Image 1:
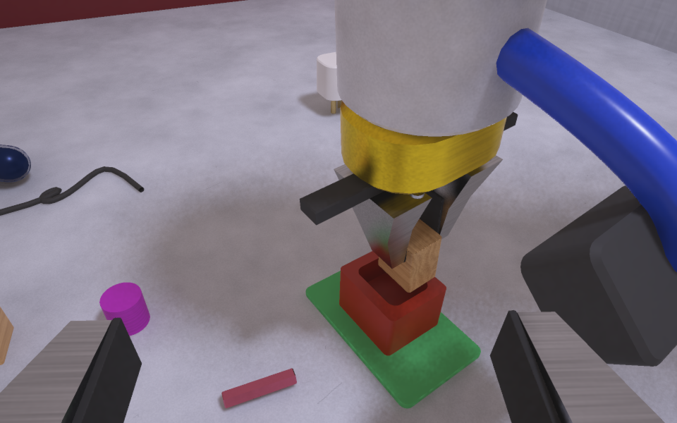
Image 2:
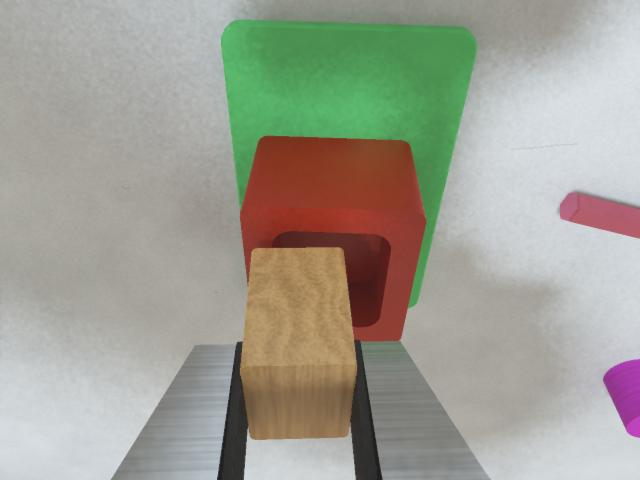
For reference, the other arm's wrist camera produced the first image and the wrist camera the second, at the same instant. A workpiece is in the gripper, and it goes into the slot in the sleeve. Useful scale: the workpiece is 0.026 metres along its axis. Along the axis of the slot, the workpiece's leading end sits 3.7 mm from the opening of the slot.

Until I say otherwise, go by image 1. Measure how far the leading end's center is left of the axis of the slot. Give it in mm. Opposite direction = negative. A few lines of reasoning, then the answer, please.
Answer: Leading end at (406, 269), slot at (392, 278)
Gap along the axis ≈ 3.7 mm
Pushed straight in, it lands at (405, 275)
Its miss has a component of 12.3 px right
Scale that way ≈ 2.12 px/mm
Offset = 12.3 / 2.12 = 5.8 mm
=> -5.8

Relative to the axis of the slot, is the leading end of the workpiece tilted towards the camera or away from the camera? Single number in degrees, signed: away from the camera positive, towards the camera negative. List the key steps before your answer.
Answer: Leading end at (406, 269)
10 mm back along its center line: (407, 255)
If it were straight, that would be at (408, 254)
The difference has a component of 0.9 px towards the camera
At about 1.5 px/mm, that's 0.9 / 1.5 = 0.6 mm
Its rear end leans asin(0.6 / 10) = 3° that way, so its leading end points away from the camera
=> +3

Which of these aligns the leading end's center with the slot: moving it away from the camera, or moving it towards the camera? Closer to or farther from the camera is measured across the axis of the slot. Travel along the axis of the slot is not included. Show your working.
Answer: Image 1: leading end at (406, 269), slot at (392, 278)
Image 2: leading end at (298, 288), slot at (329, 283)
Let g be the gap along the axis, d the offset away from image 1's camera, and s the offset to the right in image 1
s ≈ 5.8 mm
In image 1 it looks 4.9 mm out along the axis: 0.69 g + 0.72 d - 0.01 s = 4.9
In image 2 it looks -6.3 mm across the axis (right is positive): -0.75 d - 0.66 s = -6.3
Solving: g = 3.7 mm, d = 3.3 mm
=> Towards

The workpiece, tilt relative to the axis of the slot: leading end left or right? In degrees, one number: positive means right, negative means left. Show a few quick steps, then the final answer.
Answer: Leading end at (406, 269)
10 mm back along its center line: (407, 255)
If it were straight, that would be at (408, 254)
The difference has a component of 0.9 px left
At about 2.2 px/mm, that's 0.9 / 2.2 = 0.4 mm
Its rear end leans asin(0.4 / 10) = 2° that way, so its leading end points right
=> +2
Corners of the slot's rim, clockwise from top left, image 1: (354, 270), (391, 251), (431, 286), (393, 308)
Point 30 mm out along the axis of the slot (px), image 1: (399, 230)
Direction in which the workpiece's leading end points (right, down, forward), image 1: [0.03, 0.74, 0.67]
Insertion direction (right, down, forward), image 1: [-0.02, 0.78, 0.63]
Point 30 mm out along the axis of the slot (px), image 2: (326, 418)
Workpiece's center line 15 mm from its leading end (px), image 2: (298, 350)
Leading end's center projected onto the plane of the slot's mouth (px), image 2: (299, 275)

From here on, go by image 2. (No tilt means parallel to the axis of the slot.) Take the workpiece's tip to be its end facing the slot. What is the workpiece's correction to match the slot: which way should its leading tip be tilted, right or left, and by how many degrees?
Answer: Right, 4 degrees
